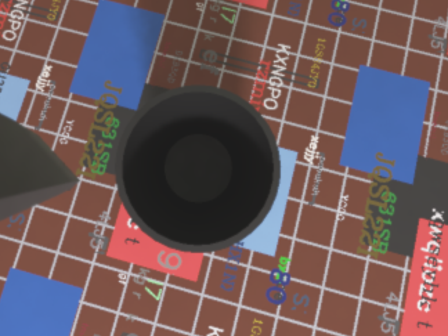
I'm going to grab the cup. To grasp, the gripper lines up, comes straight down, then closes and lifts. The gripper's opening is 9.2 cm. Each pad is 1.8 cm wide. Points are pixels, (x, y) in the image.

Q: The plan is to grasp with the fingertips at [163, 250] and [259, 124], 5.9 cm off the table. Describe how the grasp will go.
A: It's held firmly, and lifts cleanly.
